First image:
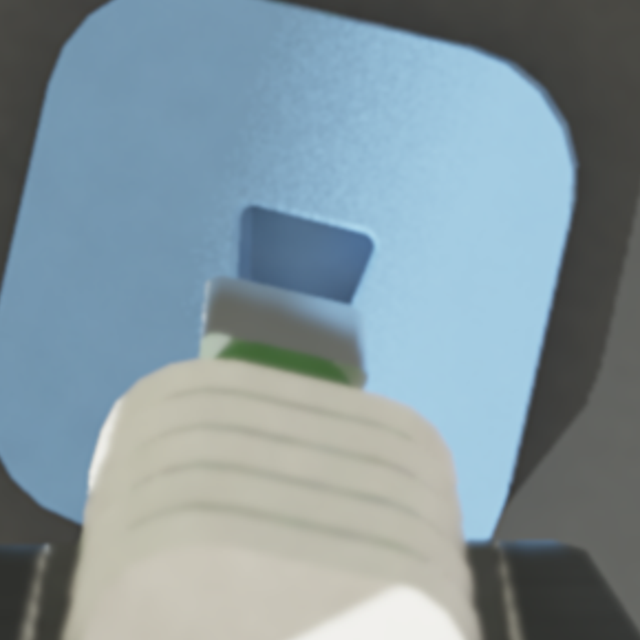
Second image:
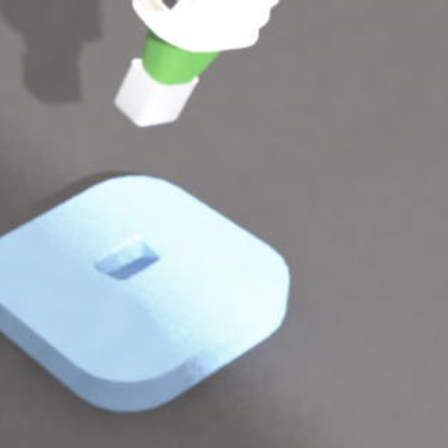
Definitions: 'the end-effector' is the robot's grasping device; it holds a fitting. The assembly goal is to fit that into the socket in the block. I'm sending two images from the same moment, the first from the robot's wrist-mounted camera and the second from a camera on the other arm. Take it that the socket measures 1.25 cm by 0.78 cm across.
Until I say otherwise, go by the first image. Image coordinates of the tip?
(275, 330)
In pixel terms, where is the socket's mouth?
(299, 261)
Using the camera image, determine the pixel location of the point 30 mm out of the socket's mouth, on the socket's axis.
(220, 314)
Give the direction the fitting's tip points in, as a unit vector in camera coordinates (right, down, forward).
[-0.05, -0.30, 0.95]
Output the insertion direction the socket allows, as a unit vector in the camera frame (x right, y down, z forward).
[0.15, 0.05, 0.99]
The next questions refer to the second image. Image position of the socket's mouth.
(128, 258)
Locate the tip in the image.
(147, 110)
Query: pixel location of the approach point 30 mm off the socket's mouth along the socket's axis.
(128, 127)
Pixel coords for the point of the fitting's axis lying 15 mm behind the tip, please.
(182, 41)
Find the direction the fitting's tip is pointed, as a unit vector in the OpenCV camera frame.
[-0.34, 0.61, 0.71]
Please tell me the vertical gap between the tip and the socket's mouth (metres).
0.0314
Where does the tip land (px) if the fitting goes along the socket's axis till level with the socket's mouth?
(145, 248)
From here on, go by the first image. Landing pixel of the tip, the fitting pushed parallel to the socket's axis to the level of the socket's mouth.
(349, 272)
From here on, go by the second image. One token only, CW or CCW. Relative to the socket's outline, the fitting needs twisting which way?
CCW
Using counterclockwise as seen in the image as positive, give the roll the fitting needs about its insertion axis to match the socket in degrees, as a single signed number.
5
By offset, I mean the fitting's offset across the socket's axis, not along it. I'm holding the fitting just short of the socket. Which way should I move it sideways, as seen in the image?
Left.
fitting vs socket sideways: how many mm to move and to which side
3.3 mm, left
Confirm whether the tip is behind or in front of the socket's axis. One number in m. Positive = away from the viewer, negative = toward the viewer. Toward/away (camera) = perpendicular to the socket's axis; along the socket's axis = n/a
0.0032
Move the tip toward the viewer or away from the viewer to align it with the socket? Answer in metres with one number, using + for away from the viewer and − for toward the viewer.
-0.0032
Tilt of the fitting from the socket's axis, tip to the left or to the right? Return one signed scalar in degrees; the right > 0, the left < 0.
-23
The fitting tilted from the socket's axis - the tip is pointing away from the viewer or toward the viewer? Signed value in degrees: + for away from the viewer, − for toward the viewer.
2
